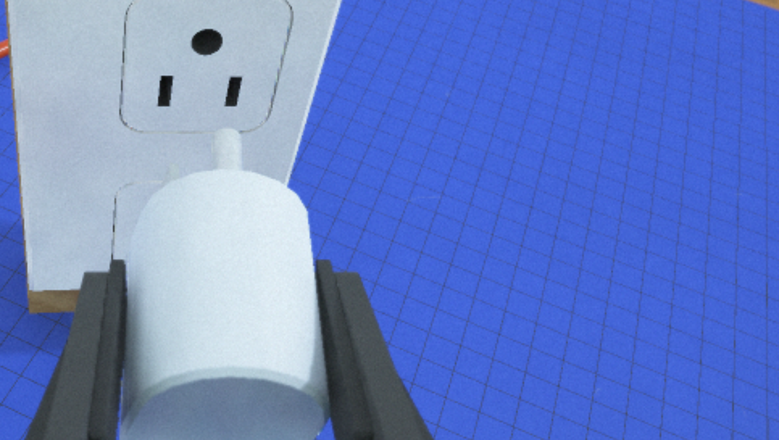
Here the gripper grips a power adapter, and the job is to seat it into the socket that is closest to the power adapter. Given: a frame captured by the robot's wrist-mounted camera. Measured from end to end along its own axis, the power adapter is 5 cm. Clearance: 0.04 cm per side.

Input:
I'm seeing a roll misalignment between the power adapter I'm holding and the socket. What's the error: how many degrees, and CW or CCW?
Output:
10.7° CW
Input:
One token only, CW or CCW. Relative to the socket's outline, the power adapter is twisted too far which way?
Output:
CW
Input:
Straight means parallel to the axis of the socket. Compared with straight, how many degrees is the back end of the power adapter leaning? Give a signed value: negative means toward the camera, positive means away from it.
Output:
-1.7°
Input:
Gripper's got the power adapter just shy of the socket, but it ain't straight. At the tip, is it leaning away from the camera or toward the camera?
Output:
Away
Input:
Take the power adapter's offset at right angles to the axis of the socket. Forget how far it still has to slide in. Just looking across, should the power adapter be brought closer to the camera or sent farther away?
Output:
closer
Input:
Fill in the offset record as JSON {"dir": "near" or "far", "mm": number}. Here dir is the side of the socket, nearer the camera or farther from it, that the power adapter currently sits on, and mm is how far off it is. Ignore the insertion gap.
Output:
{"dir": "far", "mm": 2.2}
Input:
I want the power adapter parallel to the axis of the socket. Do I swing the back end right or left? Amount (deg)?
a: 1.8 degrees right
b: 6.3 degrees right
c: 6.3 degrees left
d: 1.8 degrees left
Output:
b
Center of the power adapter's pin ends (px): (214, 161)
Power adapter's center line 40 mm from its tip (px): (220, 369)
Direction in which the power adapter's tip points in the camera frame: [0.00, -0.79, 0.61]
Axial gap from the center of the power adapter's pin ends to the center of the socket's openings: 20.8 mm
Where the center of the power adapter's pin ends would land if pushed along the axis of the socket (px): (199, 79)
